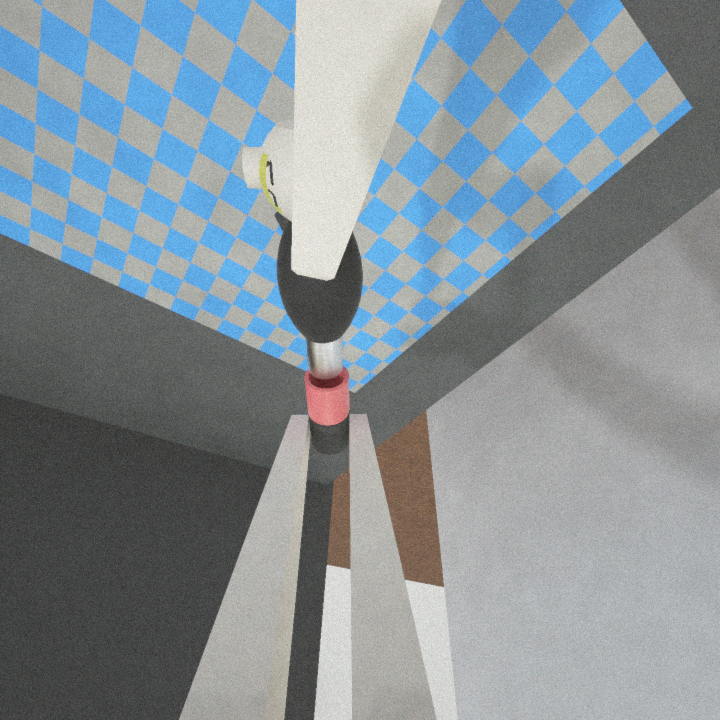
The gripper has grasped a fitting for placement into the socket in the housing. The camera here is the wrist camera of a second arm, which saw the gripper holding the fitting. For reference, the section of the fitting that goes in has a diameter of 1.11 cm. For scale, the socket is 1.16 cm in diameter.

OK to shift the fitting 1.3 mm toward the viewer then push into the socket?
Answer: Yes. It's already straight, so go ahead.

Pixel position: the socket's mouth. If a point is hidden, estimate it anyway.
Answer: (326, 375)

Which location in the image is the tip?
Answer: (325, 368)

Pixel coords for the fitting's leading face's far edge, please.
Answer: (325, 358)

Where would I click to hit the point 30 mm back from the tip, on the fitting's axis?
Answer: (320, 286)

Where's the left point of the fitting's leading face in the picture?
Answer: (309, 369)

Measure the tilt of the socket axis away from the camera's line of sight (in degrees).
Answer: 48 deg

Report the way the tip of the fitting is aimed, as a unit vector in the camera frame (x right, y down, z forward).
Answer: [-0.01, 0.76, 0.64]

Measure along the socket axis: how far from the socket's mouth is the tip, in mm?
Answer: 2.0 mm

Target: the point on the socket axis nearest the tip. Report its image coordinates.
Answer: (326, 371)

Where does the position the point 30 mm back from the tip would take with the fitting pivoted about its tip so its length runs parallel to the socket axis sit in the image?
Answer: (320, 286)

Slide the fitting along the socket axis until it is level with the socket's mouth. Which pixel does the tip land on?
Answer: (326, 373)

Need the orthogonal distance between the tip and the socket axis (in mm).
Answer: 1.3 mm
